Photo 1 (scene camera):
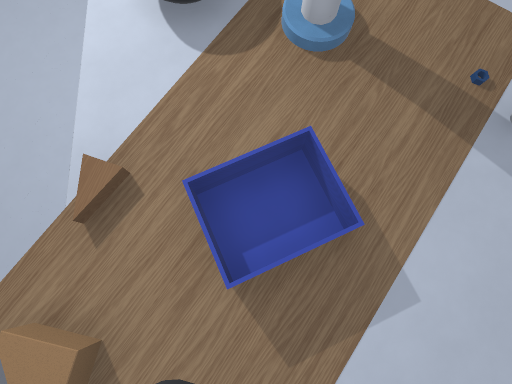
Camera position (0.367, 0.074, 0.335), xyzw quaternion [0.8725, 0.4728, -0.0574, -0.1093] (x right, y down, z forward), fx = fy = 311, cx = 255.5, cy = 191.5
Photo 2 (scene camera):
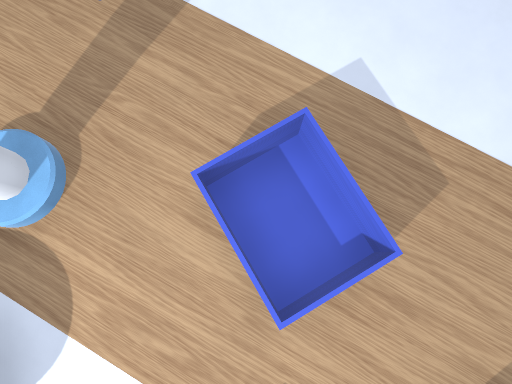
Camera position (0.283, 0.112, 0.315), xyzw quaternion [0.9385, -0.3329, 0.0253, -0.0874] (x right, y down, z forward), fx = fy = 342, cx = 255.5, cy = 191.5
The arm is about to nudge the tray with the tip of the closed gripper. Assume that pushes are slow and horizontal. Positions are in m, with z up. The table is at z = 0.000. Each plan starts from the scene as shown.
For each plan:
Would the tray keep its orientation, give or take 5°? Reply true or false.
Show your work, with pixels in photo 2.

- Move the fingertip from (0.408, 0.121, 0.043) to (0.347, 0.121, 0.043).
Center of mass: (290, 216)
Path: (370, 149) to (314, 195)
The line of the push goes through the center of mass.
That leaves almost no lever to turn it.
Answer: true

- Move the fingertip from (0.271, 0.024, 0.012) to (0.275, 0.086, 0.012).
Center of mass: (290, 216)
Path: (315, 348) to (271, 285)
Looking along the push, its line passes 0.047 m left of the center of mass.
Pushing on the left turns it clockwise.
Answer: false

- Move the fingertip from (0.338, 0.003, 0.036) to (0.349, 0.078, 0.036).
Center of mass: (290, 216)
Path: (404, 322) to (349, 235)
Looking along the push, its line passes 0.031 m right of the center of mass.
Pushing on the right turns it counterclockwise.
Answer: false
